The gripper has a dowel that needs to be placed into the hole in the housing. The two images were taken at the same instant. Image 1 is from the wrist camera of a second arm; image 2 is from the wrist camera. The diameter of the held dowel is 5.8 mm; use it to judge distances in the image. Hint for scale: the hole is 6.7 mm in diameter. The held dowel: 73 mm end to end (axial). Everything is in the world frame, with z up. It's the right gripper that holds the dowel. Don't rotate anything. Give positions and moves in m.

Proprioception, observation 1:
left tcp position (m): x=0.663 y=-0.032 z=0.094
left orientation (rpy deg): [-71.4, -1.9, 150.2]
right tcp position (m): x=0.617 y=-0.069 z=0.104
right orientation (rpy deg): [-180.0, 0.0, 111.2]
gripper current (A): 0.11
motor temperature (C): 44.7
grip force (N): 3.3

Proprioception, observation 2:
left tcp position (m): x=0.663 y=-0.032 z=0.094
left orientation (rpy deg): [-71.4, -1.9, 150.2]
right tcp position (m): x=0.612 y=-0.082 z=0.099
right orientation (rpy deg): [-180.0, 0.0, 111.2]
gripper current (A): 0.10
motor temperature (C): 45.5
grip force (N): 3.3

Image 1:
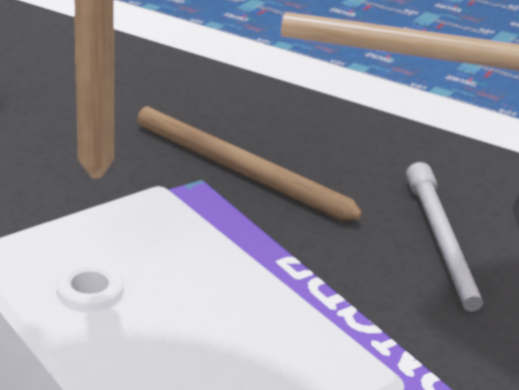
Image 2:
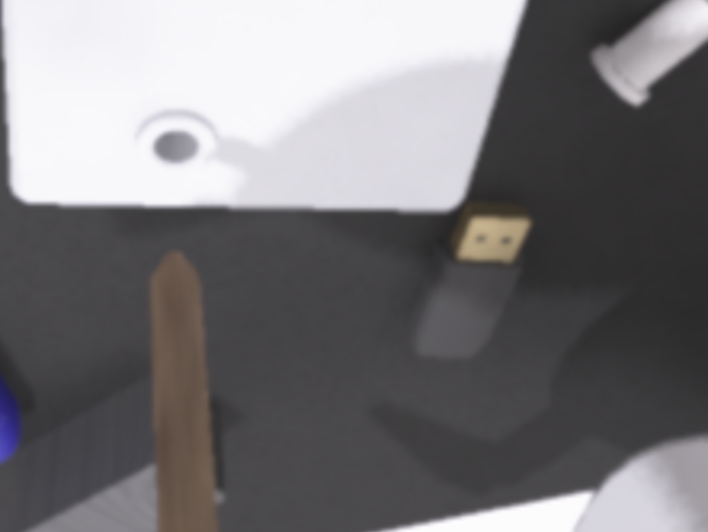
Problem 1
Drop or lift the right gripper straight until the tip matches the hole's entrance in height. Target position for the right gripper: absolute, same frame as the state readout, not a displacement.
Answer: x=0.612 y=-0.082 z=0.079
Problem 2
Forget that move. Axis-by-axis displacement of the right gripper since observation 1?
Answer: x=-0.005 y=-0.013 z=-0.005
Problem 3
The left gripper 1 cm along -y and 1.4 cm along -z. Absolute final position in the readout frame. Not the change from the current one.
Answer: x=0.663 y=-0.042 z=0.080
